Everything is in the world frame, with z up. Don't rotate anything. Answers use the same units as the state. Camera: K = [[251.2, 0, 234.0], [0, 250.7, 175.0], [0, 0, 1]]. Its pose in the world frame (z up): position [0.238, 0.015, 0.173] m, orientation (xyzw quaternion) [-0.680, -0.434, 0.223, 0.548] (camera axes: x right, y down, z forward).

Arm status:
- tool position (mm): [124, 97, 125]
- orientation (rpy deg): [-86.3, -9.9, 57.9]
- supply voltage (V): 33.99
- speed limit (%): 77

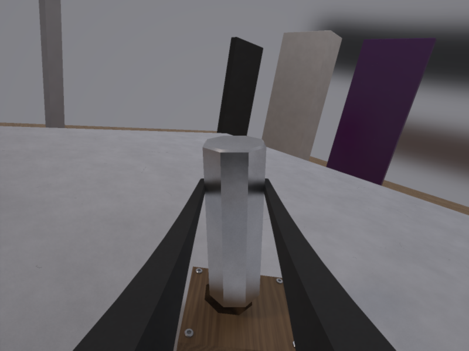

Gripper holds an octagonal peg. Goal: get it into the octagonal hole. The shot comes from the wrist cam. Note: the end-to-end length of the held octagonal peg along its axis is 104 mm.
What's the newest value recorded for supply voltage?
33.99 V
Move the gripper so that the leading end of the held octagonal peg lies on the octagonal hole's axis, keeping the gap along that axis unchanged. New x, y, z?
[118, 98, 125]
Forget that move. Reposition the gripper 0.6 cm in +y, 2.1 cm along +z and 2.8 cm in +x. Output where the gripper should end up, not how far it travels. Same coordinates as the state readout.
[152, 103, 146]
